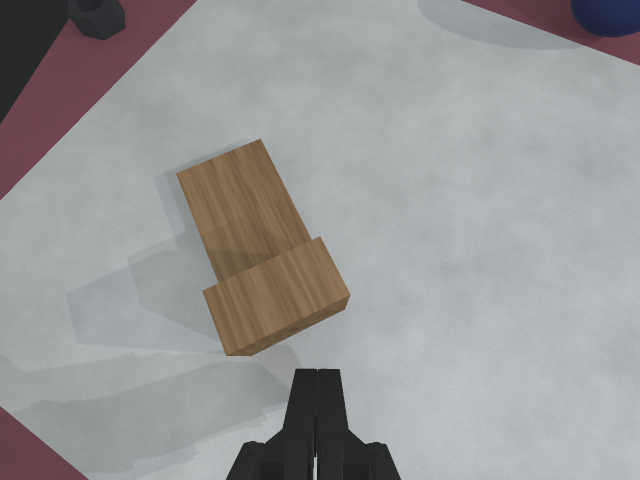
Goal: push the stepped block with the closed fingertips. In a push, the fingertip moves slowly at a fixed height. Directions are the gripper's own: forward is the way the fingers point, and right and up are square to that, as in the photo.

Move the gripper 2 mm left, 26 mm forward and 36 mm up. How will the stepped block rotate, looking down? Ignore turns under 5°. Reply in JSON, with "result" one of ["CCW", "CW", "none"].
{"result": "CCW"}
